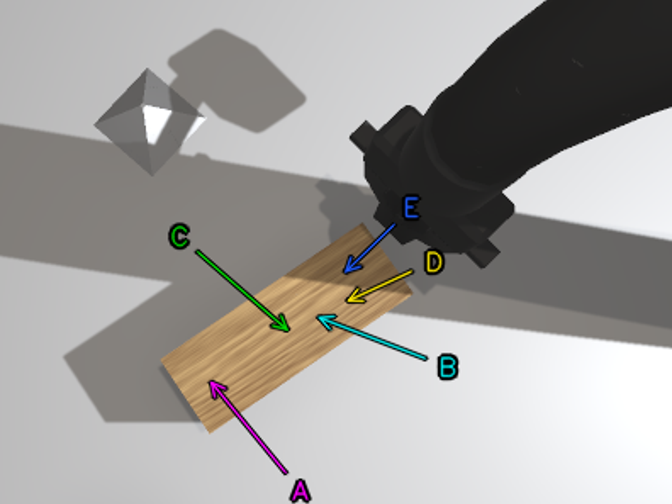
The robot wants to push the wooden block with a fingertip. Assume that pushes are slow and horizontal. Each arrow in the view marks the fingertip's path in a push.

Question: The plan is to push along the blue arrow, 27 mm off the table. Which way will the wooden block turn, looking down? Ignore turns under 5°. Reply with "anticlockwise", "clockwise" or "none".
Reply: none
